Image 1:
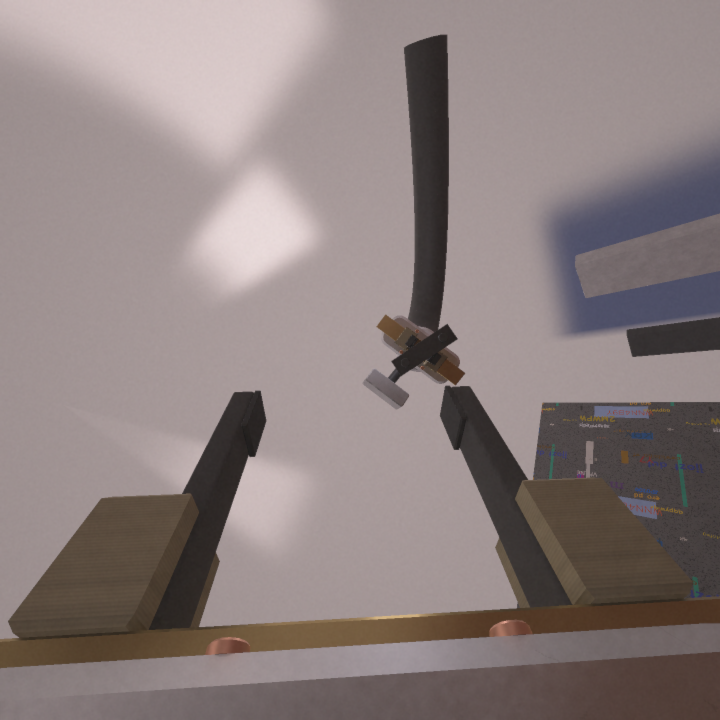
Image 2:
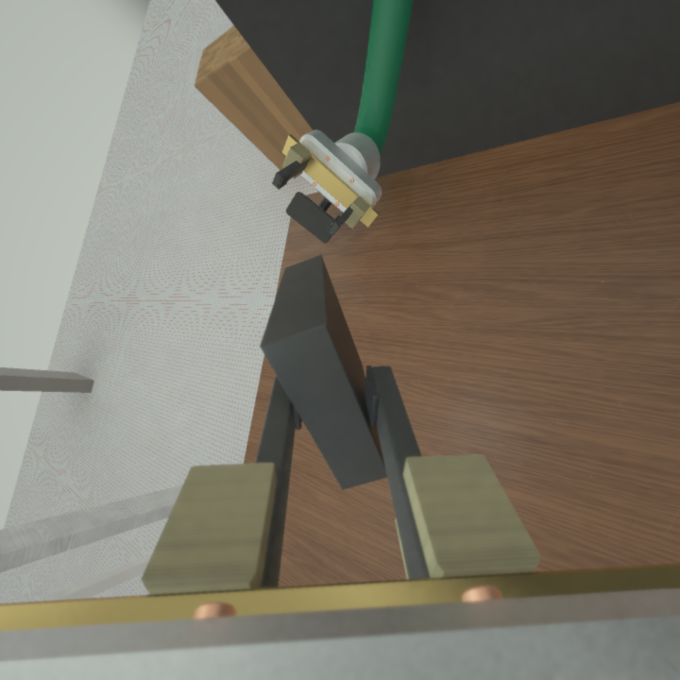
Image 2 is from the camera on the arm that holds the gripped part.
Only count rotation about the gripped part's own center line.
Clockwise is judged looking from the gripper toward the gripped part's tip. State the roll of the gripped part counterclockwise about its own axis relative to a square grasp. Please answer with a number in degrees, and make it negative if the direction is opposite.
+19
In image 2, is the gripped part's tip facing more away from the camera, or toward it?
Away
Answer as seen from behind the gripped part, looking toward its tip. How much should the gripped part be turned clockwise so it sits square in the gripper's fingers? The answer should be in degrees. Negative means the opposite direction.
+19
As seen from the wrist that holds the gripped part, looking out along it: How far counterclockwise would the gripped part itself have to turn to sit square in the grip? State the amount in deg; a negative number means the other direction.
-19
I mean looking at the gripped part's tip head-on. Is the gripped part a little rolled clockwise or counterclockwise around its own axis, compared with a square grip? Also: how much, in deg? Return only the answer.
Clockwise, 19°
